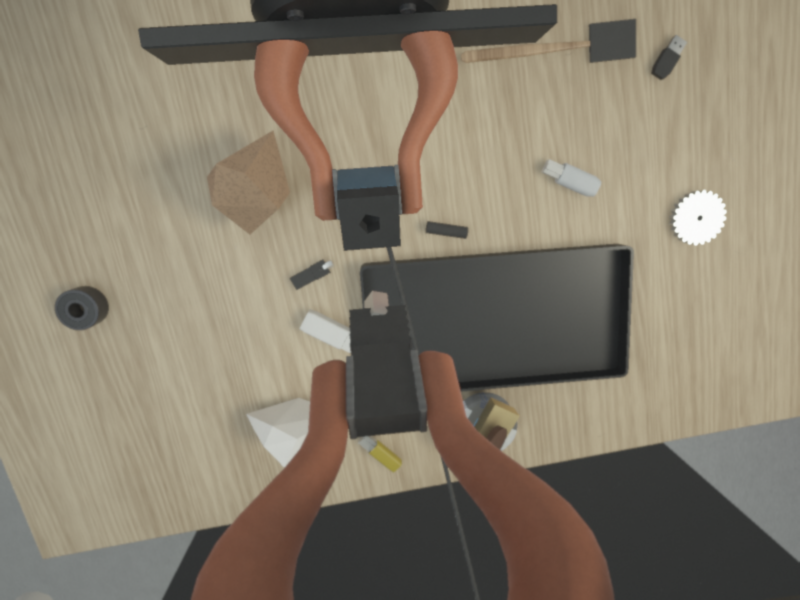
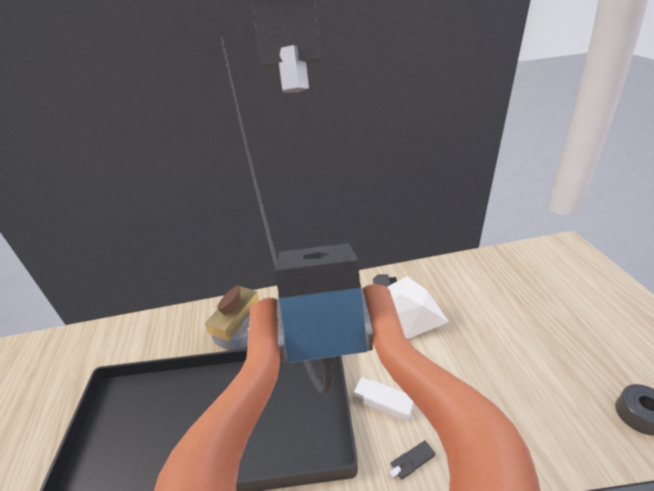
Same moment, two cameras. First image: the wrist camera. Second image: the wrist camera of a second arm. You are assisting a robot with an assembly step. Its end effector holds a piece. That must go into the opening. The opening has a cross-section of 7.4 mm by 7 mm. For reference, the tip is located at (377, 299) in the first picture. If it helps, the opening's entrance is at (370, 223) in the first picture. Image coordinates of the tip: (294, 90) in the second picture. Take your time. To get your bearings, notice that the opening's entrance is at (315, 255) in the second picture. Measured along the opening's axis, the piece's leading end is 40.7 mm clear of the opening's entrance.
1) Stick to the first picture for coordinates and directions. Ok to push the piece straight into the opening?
Yes. It's lined up and straight, so guide it straight in.
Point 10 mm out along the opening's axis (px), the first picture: (371, 239)
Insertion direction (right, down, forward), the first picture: [-0.09, -0.61, 0.78]
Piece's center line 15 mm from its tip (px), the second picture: (286, 21)
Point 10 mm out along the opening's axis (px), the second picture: (310, 217)
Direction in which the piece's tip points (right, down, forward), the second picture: [0.11, 0.97, 0.21]
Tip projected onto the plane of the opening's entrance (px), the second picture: (315, 255)
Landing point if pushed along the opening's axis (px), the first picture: (370, 224)

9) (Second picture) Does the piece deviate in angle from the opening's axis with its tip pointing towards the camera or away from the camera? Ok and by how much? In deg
0 degrees
